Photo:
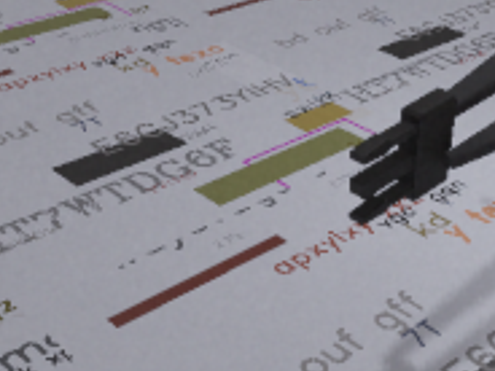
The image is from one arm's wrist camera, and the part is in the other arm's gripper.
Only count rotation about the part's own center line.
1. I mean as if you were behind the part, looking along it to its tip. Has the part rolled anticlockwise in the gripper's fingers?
No

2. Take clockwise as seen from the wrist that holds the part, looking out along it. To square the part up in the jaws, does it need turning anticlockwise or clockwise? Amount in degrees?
15° anticlockwise
